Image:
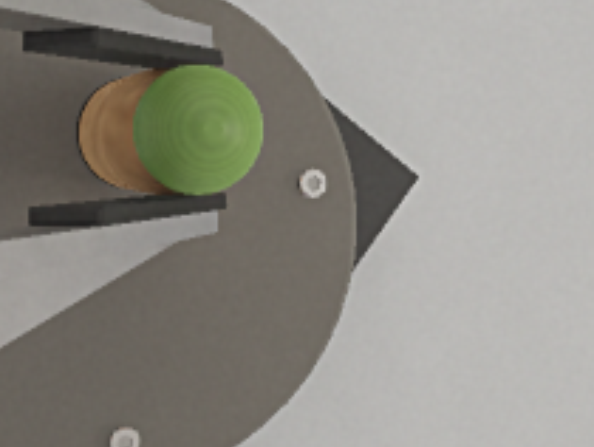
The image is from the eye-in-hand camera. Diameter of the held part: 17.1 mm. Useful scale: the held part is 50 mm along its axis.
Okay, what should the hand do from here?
It's lined up and straight, so guide it straight in.
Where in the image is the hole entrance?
(133, 133)
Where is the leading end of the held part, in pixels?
(135, 133)
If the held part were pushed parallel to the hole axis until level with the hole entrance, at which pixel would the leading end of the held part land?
(133, 133)
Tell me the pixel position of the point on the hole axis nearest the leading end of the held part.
(134, 132)
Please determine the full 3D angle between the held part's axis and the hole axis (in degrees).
0.8 degrees
